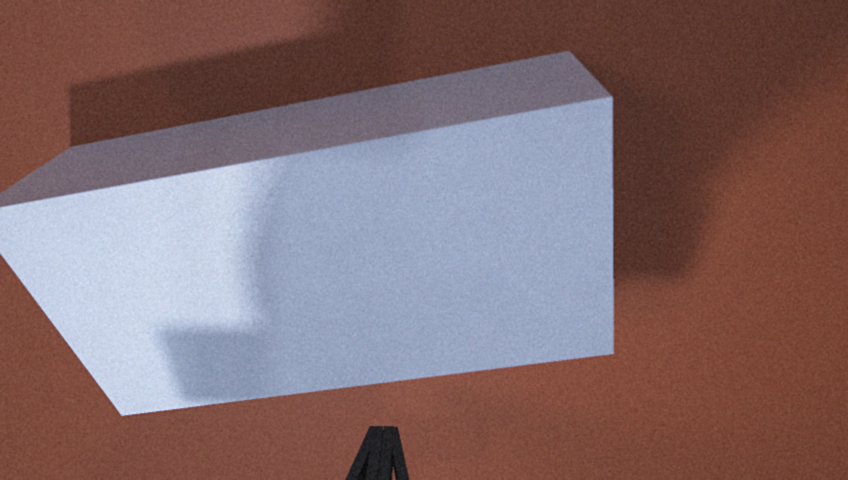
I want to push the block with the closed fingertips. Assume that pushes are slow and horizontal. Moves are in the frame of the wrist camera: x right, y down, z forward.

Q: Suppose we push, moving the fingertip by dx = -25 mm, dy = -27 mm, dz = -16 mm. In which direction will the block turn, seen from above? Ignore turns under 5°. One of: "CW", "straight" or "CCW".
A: CW

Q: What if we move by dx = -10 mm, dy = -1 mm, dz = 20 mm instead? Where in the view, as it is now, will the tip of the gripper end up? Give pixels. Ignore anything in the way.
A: [349, 400]

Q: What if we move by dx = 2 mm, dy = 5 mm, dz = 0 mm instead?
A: [395, 456]
